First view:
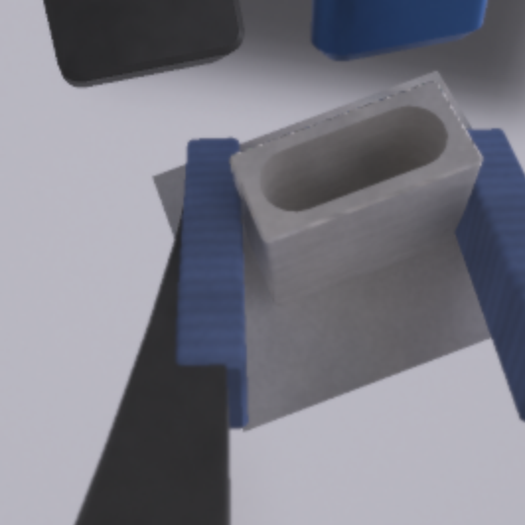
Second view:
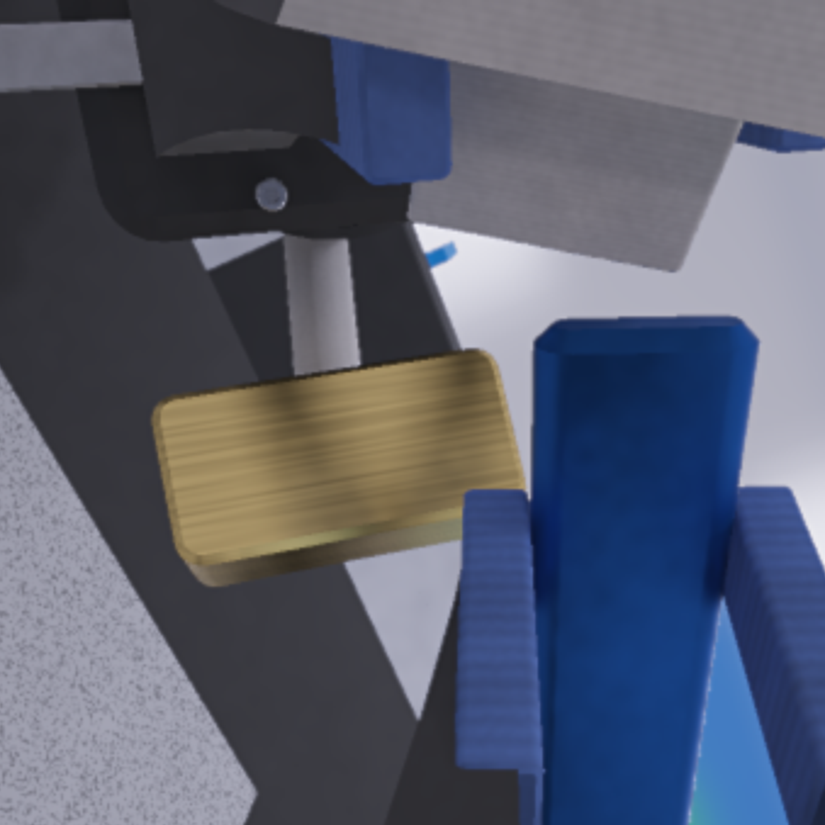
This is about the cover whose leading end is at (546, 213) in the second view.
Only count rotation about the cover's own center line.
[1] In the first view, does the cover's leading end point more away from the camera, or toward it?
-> Toward
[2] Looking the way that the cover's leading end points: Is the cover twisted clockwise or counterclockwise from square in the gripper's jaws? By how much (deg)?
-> 18° clockwise
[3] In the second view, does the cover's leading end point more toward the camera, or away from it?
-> Away
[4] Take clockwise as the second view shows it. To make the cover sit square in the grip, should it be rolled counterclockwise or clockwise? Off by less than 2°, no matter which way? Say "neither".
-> Counterclockwise
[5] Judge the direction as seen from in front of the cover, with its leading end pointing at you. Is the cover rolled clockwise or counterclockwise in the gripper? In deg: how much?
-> 18° counterclockwise
